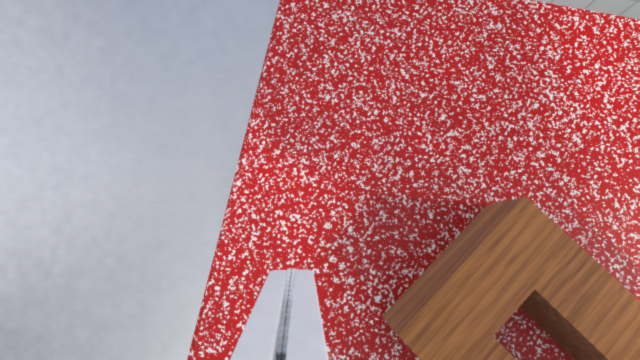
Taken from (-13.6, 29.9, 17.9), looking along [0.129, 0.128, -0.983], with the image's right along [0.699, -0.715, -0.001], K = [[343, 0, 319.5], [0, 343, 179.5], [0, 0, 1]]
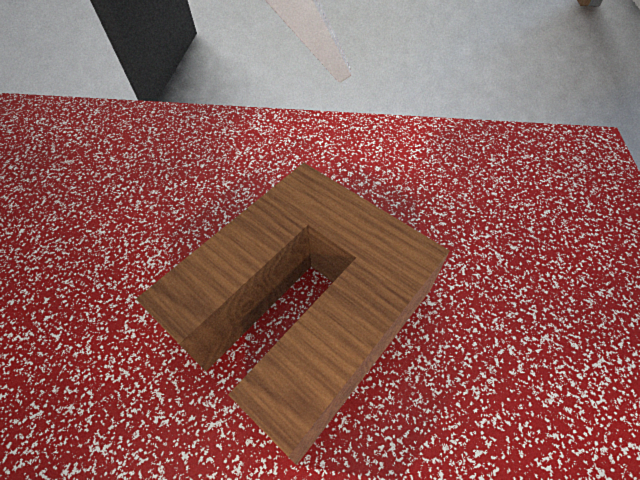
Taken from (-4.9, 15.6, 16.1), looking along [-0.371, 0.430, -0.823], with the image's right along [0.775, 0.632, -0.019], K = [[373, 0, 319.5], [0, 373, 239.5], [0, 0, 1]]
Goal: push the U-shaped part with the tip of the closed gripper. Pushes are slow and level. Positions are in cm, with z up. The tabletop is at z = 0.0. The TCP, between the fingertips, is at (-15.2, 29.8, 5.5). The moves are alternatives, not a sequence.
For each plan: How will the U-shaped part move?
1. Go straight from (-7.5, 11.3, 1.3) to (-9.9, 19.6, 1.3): It slides along with almost no turn.
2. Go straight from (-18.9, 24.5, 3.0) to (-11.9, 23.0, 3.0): It slides, and turns clockwise by about 10° (seen from above).
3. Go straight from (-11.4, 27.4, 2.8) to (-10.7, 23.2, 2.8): It slides along with almost no turn.
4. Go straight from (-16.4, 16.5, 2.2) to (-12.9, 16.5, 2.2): It slides, and turns counterclockwise by about 15° (seen from above).
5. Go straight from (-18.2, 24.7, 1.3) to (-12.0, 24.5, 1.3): It slides, and turns clockwise by about 20° (seen from above).
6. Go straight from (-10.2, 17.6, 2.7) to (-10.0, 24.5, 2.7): It slides along with almost no turn.
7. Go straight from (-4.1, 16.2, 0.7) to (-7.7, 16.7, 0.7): It slides, and turns clockwise by about 20° (seen from above).
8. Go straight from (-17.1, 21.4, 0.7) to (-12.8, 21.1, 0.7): It slides along with almost no turn.
